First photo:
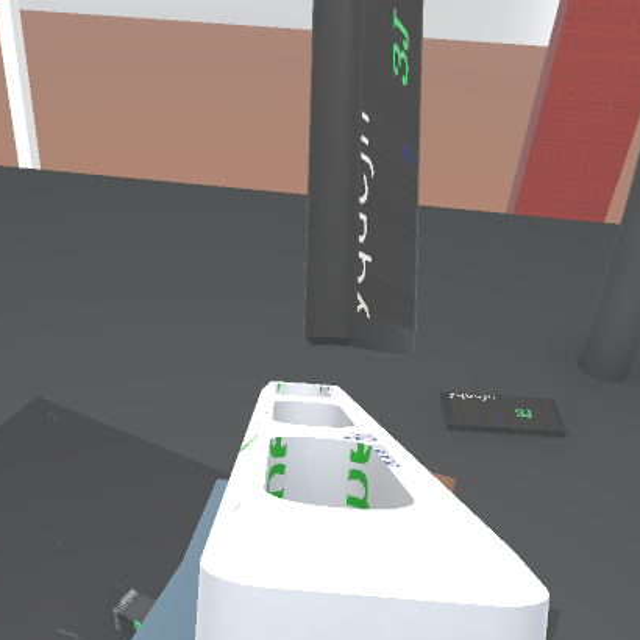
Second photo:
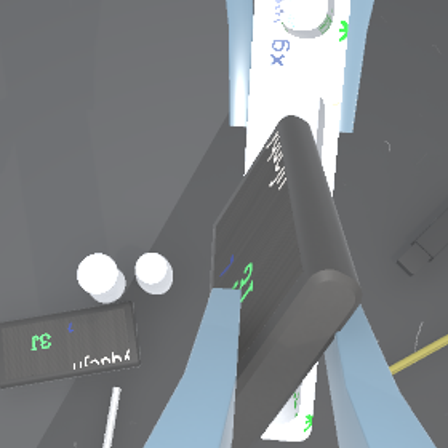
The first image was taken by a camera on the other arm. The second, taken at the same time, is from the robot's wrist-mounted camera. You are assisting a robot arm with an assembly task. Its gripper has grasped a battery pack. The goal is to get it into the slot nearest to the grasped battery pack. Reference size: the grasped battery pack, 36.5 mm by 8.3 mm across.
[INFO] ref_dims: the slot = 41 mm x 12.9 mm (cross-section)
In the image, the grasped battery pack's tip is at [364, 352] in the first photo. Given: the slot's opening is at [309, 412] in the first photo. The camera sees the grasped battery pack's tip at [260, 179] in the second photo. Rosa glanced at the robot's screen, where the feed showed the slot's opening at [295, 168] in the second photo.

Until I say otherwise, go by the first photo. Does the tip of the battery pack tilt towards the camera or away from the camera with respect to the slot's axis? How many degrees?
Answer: 4° towards
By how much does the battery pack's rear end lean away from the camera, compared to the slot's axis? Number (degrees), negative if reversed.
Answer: 4
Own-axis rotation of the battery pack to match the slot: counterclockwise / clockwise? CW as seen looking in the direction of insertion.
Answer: counterclockwise
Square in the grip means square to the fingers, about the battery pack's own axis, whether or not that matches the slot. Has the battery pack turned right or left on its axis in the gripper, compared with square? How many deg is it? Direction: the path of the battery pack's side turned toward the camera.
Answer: 28° left
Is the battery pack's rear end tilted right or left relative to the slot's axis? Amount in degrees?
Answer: 3° left
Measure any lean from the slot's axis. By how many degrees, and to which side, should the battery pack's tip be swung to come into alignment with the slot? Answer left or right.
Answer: 3 degrees, left
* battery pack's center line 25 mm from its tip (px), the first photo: [367, 208]
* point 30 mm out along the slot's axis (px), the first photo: [321, 238]
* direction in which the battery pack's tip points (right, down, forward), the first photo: [-0.03, 1.00, -0.02]
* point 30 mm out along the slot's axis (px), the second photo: [300, 205]
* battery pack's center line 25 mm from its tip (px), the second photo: [264, 221]
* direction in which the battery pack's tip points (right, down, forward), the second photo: [0.08, -0.33, 0.94]
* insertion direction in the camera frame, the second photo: [0.12, -0.26, 0.96]
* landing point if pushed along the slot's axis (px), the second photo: [260, 167]
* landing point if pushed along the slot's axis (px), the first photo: [359, 415]
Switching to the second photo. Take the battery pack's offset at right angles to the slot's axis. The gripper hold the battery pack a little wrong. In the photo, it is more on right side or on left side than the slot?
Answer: Left side
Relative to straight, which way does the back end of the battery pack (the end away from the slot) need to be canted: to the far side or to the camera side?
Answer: Camera side
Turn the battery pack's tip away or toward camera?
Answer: away
